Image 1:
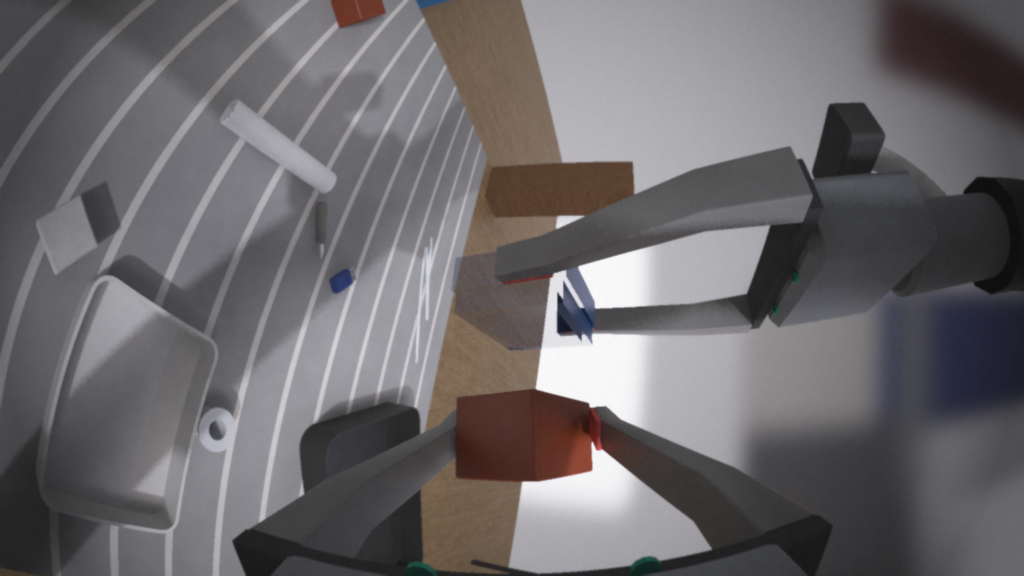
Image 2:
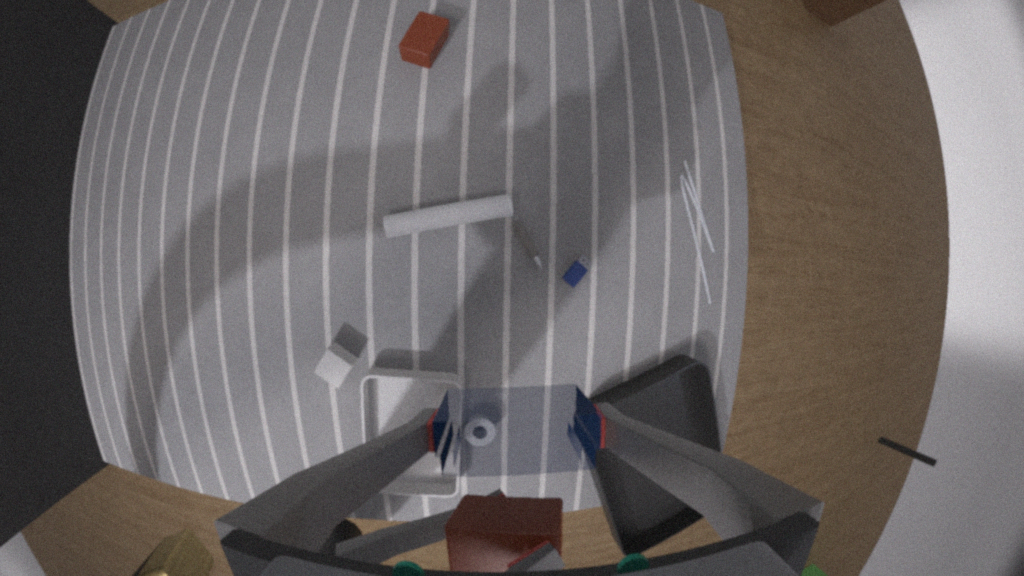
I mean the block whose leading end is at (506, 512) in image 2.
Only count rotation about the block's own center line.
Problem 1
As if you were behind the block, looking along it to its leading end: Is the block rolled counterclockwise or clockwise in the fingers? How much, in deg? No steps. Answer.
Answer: 30° counterclockwise
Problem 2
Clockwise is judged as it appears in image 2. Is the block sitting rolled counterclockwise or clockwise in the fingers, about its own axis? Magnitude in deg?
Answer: 30° clockwise
